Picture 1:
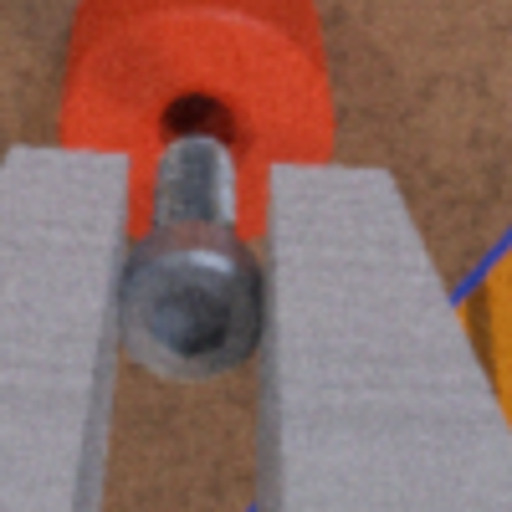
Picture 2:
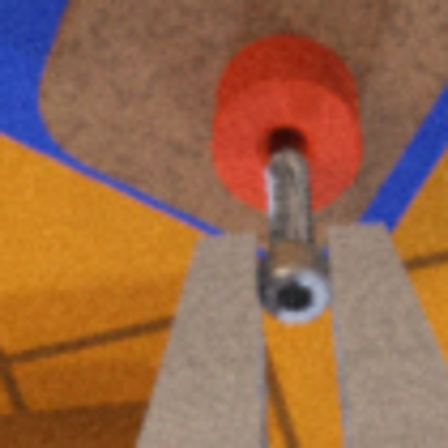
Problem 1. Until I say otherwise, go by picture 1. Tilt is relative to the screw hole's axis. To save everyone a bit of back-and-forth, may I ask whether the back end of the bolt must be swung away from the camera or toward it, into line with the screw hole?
Away

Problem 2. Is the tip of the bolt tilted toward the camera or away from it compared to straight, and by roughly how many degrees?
Away from the camera, 9°

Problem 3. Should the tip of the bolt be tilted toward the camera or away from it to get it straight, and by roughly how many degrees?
Toward the camera, 9°
